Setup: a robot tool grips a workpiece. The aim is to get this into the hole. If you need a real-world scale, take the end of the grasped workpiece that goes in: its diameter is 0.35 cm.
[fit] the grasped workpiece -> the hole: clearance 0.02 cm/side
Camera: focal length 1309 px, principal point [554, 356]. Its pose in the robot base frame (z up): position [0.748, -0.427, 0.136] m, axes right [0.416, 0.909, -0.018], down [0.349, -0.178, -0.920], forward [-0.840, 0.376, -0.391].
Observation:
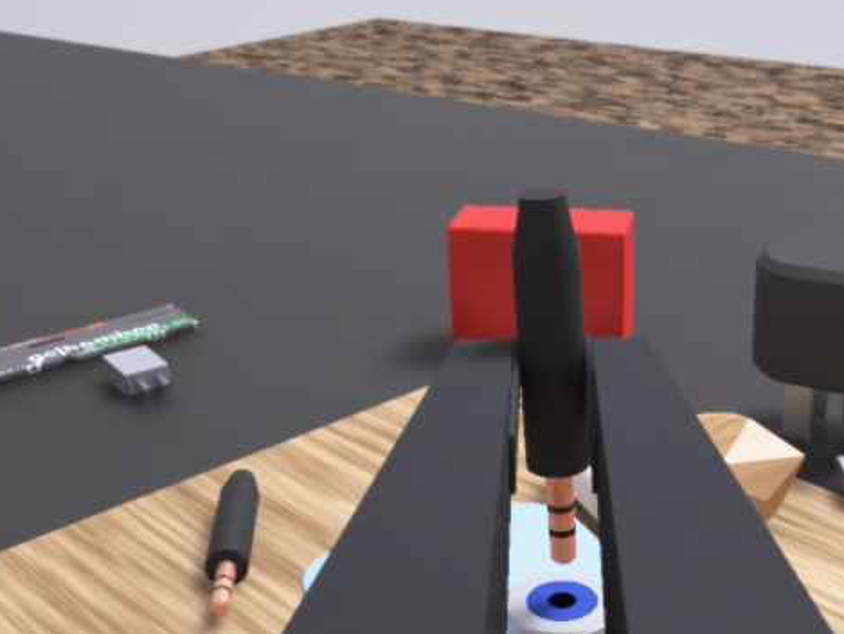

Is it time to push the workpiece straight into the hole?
No. Swing the workpiece's top 2 deg to the right, pivoting on its tip. Then guide it straight in.

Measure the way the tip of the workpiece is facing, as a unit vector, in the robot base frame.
[0.03, 0.03, -1.00]

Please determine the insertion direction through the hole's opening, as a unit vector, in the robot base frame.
[0.00, 0.00, -1.00]
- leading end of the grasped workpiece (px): [563, 559]
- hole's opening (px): [562, 600]
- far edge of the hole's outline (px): [561, 592]
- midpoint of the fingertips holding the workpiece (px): [552, 360]
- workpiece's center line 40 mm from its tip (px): [546, 267]
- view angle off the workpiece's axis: 59 deg
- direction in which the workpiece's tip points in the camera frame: [0.05, 0.92, 0.38]
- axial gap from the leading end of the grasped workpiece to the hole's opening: 0.0060 m
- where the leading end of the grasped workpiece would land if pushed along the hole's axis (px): [564, 598]
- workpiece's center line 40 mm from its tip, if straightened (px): [558, 268]
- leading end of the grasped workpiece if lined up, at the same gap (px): [561, 561]
